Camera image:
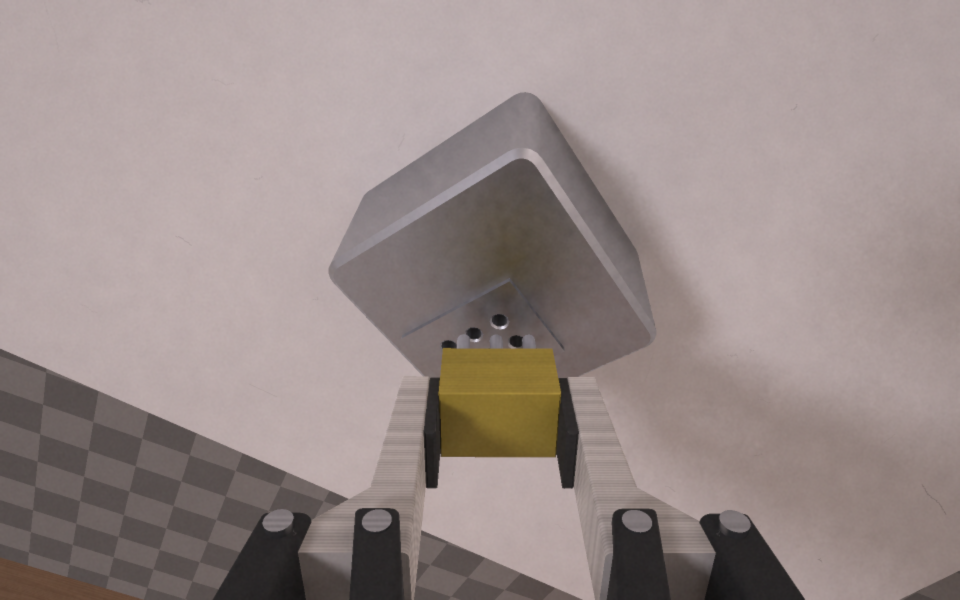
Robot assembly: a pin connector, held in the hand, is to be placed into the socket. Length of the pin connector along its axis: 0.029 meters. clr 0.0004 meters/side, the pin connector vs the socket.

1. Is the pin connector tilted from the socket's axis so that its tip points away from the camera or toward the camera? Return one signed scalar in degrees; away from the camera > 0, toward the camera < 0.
9
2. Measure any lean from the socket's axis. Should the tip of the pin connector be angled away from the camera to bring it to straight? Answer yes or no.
no
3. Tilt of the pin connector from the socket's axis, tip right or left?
left
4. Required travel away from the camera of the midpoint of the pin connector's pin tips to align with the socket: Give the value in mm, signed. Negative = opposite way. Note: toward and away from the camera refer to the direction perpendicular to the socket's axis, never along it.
3
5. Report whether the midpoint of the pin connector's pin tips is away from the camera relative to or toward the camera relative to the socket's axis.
toward
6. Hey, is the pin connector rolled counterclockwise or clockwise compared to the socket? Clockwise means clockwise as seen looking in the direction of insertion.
clockwise
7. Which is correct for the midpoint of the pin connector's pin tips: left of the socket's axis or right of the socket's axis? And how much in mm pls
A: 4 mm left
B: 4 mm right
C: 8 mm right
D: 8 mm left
B
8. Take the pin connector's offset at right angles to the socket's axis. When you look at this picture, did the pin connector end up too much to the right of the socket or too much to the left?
right
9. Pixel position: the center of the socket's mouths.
(482, 345)
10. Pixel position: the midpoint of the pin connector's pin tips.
(495, 353)
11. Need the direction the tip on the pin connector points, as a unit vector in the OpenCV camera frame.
[-0.01, -0.46, 0.89]
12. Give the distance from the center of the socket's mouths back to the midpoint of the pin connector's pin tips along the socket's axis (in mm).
6 mm
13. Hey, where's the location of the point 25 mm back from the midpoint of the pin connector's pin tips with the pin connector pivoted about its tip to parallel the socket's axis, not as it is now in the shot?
(489, 428)
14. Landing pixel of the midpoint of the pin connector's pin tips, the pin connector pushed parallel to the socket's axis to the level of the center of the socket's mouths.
(497, 338)
